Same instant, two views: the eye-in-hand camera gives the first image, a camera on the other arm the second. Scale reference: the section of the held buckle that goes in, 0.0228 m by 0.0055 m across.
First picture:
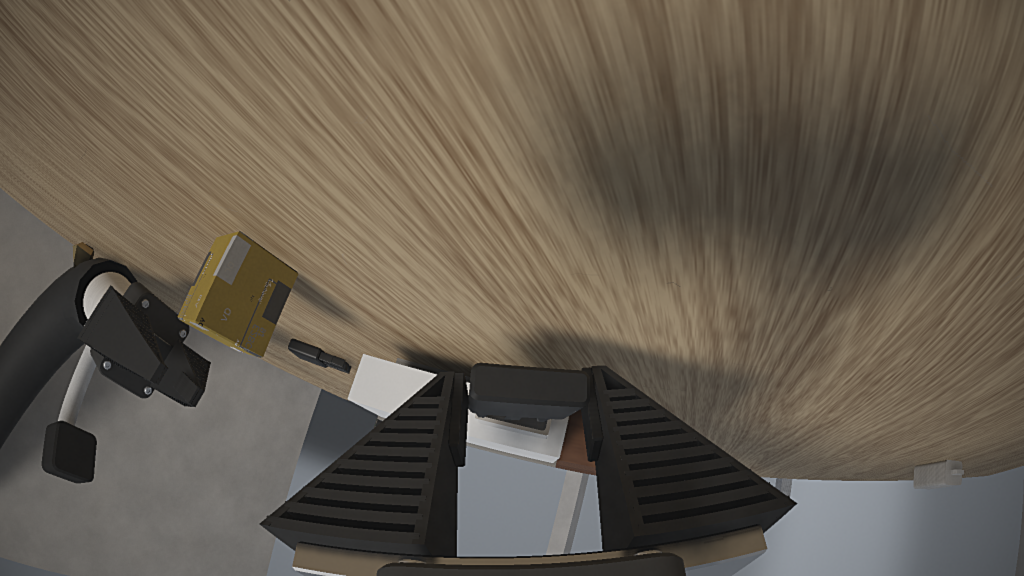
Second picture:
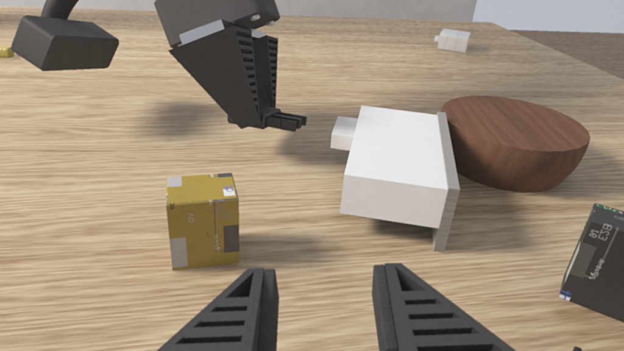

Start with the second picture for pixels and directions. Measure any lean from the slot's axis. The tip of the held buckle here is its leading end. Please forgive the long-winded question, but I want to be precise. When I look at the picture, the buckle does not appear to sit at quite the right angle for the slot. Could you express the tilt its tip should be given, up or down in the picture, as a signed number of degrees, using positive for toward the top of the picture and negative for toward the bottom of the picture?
+2°

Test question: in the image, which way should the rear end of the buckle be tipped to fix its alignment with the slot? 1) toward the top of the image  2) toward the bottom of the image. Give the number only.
2

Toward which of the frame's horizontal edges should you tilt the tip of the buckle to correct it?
Toward the top edge

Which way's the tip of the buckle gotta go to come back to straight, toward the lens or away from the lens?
Away

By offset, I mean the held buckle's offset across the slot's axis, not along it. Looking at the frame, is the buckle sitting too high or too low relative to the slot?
Too high
